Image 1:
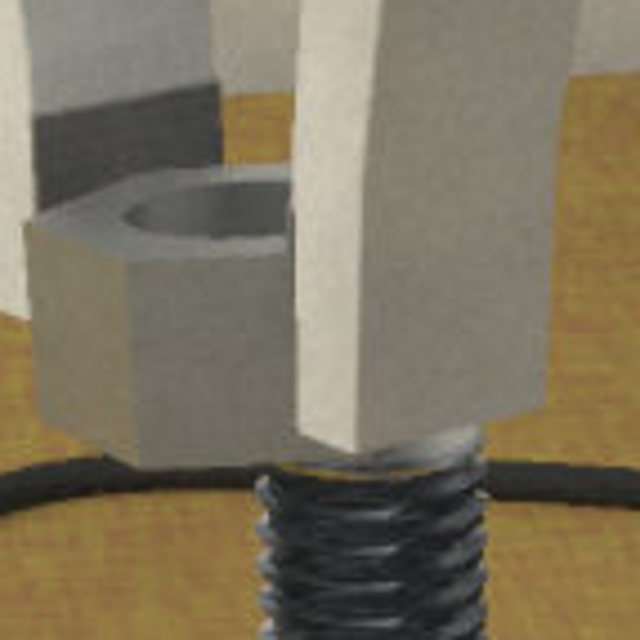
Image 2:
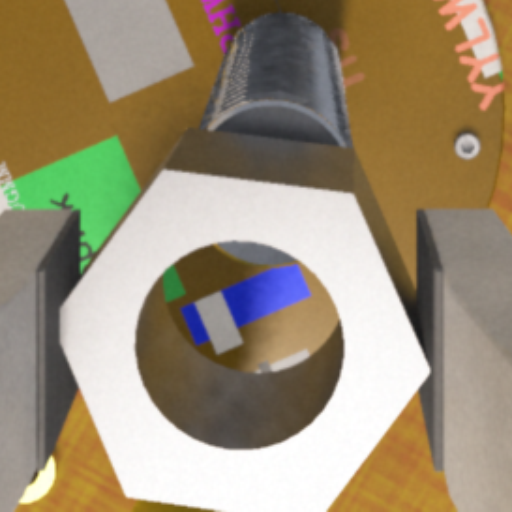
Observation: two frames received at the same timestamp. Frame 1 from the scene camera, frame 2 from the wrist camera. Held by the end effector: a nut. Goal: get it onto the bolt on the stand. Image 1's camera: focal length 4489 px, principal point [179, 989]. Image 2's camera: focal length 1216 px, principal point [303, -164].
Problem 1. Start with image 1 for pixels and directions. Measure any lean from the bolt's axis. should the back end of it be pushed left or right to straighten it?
right
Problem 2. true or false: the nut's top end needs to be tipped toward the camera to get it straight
true
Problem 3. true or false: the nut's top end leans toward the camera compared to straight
false
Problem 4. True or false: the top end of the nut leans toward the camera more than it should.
False
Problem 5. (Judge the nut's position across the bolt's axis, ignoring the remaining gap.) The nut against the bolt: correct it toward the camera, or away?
away
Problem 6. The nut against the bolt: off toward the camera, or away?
toward the camera
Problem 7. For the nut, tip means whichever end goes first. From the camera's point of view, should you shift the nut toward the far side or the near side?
The far side
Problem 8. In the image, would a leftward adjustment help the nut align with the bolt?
No
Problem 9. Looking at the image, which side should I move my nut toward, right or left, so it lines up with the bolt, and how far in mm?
Right, 10.6 mm
